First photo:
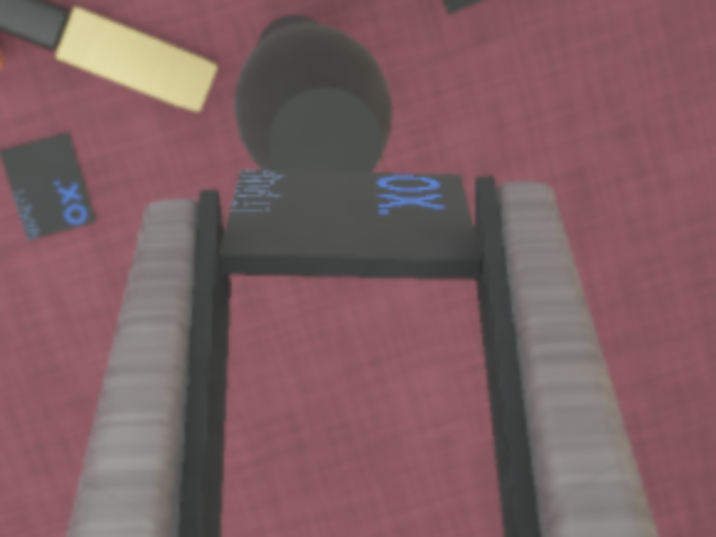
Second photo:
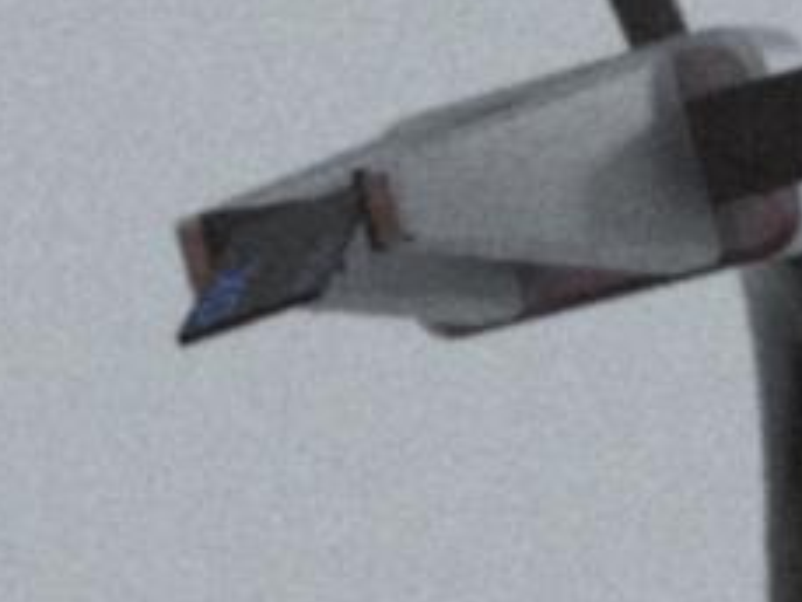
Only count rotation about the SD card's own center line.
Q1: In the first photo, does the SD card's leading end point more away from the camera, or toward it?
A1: away
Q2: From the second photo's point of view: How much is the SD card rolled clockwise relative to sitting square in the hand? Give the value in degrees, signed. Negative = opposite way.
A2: -4
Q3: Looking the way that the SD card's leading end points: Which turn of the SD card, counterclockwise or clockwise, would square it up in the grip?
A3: counterclockwise
